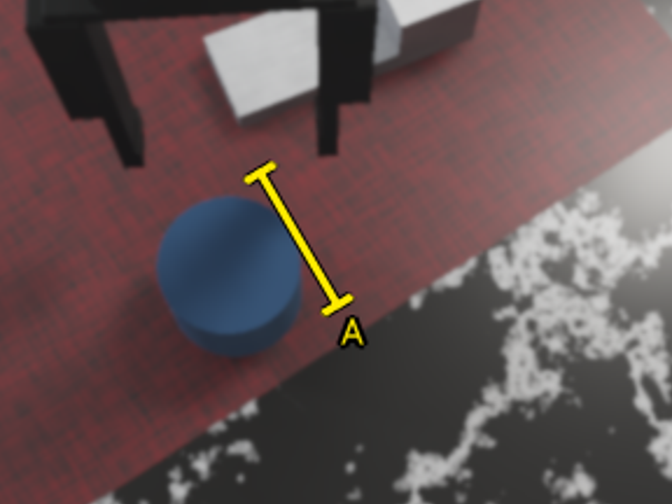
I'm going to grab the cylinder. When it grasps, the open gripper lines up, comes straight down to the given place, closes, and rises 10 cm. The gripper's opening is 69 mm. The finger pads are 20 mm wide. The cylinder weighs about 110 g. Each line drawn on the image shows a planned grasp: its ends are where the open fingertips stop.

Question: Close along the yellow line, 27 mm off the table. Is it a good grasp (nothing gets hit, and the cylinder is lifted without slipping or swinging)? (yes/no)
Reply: no
